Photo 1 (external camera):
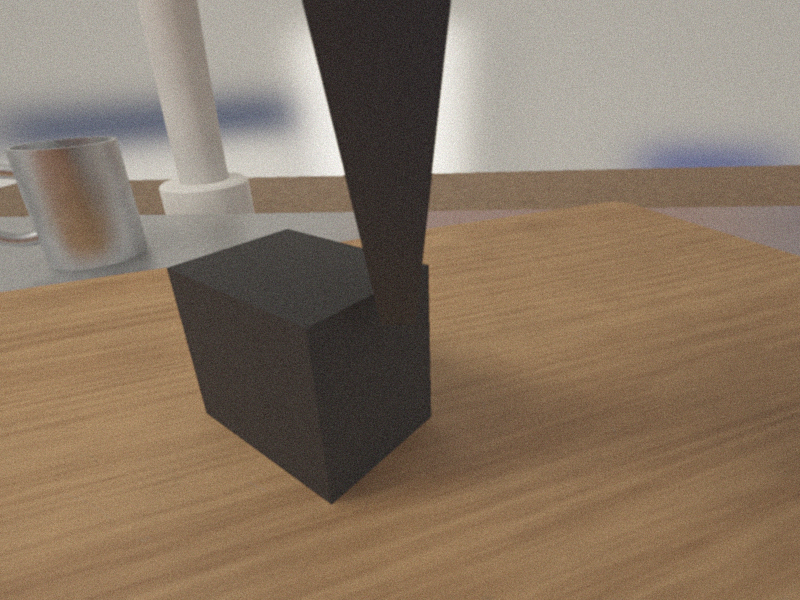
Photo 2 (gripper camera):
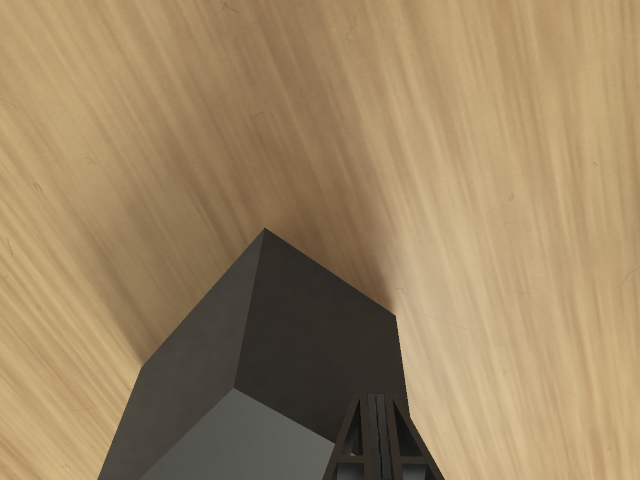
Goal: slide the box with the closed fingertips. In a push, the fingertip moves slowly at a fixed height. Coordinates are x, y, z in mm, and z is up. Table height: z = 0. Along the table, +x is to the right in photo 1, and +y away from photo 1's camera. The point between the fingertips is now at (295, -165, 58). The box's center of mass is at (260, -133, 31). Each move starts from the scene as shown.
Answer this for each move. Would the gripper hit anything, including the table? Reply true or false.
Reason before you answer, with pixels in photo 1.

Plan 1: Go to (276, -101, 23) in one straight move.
Path of the gripper's tip: (398, 317) to (360, 320)
Height above the table: 58 mm to 23 mm
After 4 mm, a finger hits the box at (377, 291).
Answer: true

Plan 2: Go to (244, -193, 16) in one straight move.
Path of the gripper's tip: (398, 317) to (211, 515)
Height above the table: 58 mm to 16 mm
After 9 mm, a finger hits the box at (356, 301).
Answer: true

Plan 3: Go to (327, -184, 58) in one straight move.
Path of the gripper's tip: (398, 317) to (535, 350)
Height above the table: 58 mm to 58 mm
Nothing is in the way.
Answer: false

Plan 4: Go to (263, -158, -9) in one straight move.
Path of the gripper's tip: (398, 317) to (315, 482)
Height above the table: 58 mm to -9 mm
After 6 mm, a finger hits the box at (370, 294).
Answer: true
